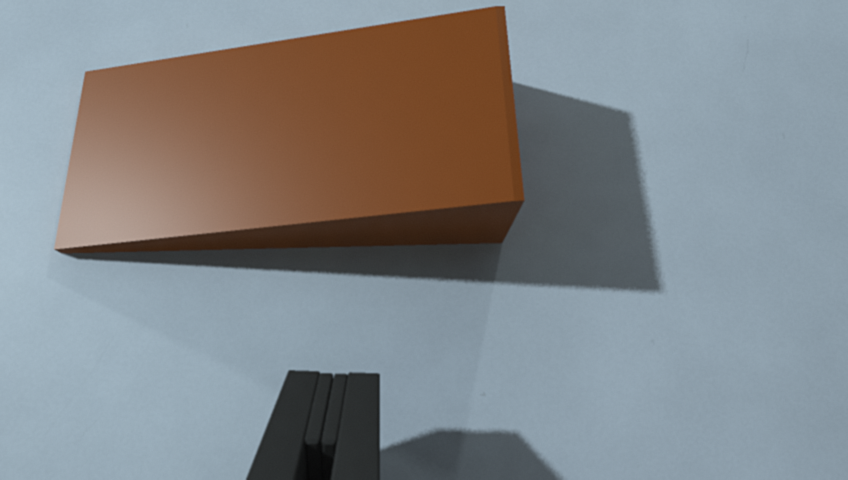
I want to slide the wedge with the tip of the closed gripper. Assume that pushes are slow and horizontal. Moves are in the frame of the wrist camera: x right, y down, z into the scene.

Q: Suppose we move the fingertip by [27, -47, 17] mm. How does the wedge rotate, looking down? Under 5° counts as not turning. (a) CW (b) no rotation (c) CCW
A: c
